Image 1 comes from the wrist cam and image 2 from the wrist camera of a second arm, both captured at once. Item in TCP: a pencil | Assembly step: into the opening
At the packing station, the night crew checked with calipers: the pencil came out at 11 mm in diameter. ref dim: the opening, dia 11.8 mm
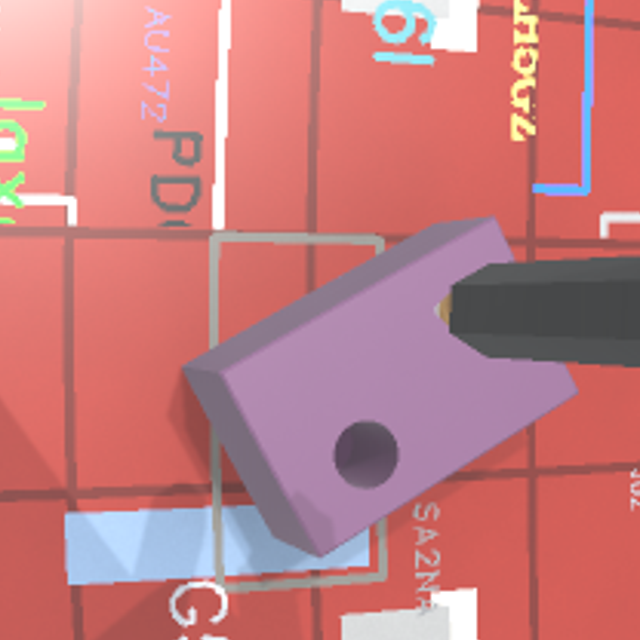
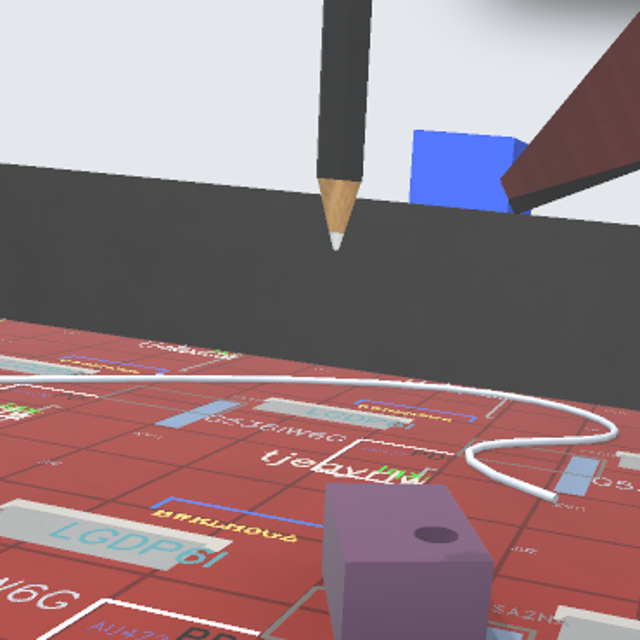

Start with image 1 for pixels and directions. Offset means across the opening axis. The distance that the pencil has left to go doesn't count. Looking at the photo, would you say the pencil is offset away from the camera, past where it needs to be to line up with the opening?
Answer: No
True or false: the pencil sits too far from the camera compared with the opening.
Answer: False
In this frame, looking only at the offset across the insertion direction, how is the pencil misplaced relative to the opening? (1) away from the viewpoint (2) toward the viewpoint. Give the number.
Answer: 2
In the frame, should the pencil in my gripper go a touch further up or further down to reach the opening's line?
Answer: down
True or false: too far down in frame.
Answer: False
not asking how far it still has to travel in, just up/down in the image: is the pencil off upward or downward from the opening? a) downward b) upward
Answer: b
